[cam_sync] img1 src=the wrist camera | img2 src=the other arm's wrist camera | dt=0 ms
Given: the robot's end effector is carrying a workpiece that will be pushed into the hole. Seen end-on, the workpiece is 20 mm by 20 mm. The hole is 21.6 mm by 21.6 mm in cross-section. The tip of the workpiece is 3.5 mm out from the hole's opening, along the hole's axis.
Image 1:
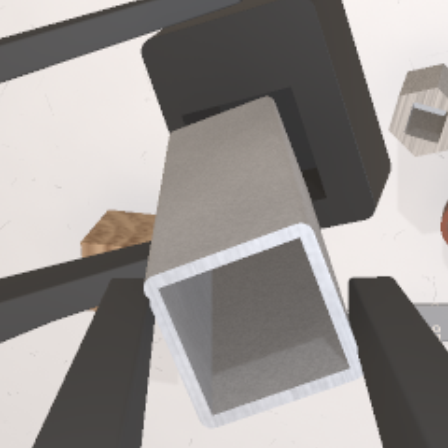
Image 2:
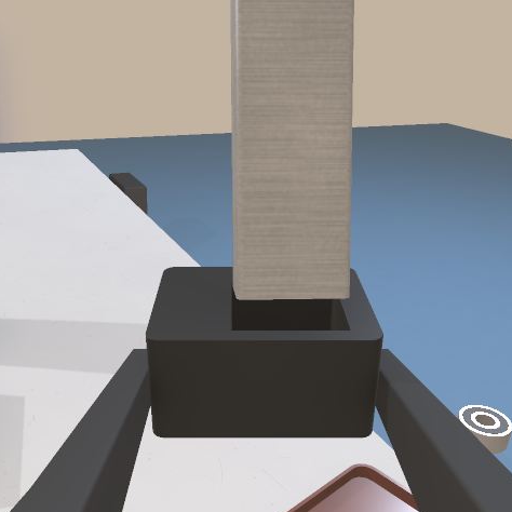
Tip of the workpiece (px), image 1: (238, 164)
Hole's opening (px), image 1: (253, 156)
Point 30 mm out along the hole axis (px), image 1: (205, 220)
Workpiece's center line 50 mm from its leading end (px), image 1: (248, 258)
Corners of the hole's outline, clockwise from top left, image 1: (181, 115), (291, 86), (326, 198), (218, 221)
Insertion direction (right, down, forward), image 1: [0.31, -0.36, 0.88]
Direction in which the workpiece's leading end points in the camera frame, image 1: [0.02, -0.27, 0.96]
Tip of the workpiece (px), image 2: (287, 291)
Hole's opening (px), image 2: (286, 304)
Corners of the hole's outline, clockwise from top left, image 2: (231, 281), (333, 281), (350, 330), (230, 330)
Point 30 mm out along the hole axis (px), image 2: (292, 149)
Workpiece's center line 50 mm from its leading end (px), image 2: (287, 15)
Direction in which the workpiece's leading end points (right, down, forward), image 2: [0.01, 0.99, 0.13]
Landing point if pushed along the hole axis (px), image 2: (286, 308)
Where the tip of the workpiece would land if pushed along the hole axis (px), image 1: (243, 158)

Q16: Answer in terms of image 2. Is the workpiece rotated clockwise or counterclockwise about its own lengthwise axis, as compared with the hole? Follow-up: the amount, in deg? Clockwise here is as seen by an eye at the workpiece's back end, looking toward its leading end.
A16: Counterclockwise, 3°

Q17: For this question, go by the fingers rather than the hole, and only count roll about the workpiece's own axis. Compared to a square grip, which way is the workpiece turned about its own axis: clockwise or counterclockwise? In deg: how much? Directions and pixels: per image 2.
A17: Counterclockwise, 21°

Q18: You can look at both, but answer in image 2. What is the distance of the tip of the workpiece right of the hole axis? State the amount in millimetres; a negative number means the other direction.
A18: +0.1

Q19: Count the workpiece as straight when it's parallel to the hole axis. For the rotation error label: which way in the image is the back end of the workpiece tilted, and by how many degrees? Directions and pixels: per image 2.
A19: Left, 2°

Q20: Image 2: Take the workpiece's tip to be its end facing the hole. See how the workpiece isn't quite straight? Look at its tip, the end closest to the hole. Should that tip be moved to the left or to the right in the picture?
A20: Left

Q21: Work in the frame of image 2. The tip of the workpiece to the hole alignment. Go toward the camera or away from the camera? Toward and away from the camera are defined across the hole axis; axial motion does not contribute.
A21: Away

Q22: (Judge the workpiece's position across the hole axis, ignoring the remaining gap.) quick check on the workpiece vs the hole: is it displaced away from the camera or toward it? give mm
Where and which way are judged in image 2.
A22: toward the camera, 1.9 mm

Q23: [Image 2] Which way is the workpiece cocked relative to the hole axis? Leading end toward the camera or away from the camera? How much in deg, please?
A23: Toward, 18°
